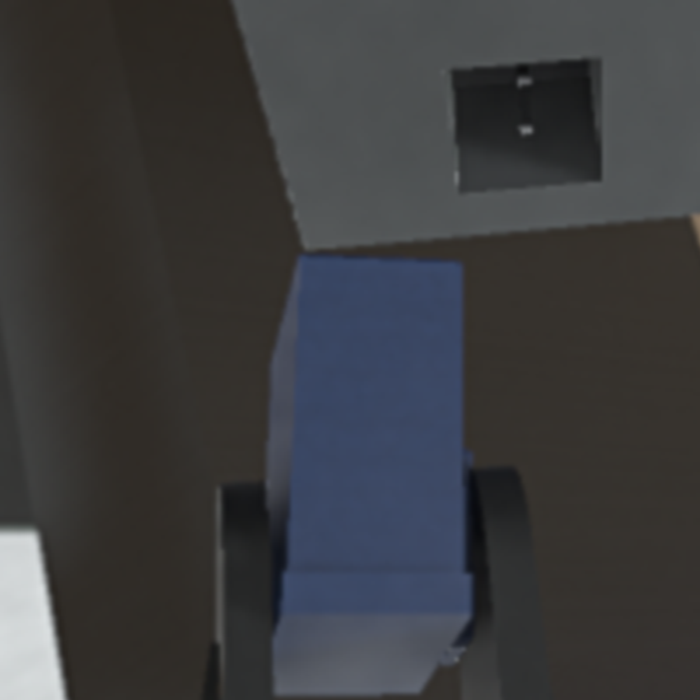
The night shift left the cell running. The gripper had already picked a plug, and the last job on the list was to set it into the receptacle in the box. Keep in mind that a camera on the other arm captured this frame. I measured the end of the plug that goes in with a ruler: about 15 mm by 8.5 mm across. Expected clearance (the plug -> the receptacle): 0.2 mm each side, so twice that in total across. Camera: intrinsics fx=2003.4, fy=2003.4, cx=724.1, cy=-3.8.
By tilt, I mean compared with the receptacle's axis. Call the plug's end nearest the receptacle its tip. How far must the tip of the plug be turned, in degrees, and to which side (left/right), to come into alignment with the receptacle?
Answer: 2.9 degrees, left
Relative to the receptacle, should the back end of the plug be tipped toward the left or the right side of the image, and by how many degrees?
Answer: Toward the right side, 2.9 degrees
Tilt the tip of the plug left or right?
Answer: Left
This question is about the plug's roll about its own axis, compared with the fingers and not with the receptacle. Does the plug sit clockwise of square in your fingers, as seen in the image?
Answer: Yes
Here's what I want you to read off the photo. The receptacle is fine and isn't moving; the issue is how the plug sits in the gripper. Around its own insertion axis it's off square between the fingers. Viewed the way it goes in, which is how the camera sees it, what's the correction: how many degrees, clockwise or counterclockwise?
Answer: 3.2 degrees counterclockwise
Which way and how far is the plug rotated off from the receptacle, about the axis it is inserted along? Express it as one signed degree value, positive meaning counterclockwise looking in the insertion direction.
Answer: -13.1°
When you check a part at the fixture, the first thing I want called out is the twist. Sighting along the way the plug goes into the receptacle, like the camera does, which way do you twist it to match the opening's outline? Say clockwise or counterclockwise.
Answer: counterclockwise
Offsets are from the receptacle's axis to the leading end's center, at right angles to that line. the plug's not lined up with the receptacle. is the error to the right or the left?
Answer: to the left
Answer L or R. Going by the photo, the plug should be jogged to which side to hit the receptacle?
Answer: R
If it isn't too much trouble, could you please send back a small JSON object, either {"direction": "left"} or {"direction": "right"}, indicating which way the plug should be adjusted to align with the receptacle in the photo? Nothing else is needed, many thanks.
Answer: {"direction": "right"}
